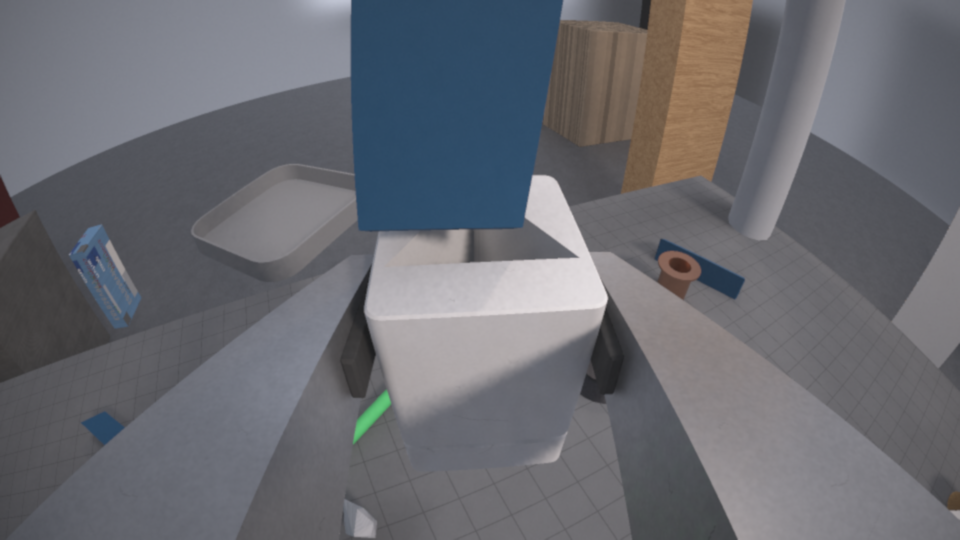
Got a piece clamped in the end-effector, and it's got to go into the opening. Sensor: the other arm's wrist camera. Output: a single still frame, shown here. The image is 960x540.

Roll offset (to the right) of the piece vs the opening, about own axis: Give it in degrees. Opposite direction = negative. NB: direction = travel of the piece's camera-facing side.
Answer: 5
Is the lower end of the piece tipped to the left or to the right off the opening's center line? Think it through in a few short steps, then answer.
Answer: Lower end at [438, 208]
30 mm back along its center line: [451, 12]
If it were straight, that would be at [428, 12]
The difference has a component of 23.7 px to the right
At about 7.9 px/mm, that's 23.7 / 7.9 = 3.0 mm
Its rear end leans asin(3.0 / 30) = 6° that way, so its lower end points to the left
Answer: left
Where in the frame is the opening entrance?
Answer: [479, 229]
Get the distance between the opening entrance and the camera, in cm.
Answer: 7.0 cm
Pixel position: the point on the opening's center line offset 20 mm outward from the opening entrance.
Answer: [479, 111]
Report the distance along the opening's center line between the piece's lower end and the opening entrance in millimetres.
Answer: 4.3 mm
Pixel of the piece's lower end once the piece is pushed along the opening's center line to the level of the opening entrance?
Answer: [439, 230]
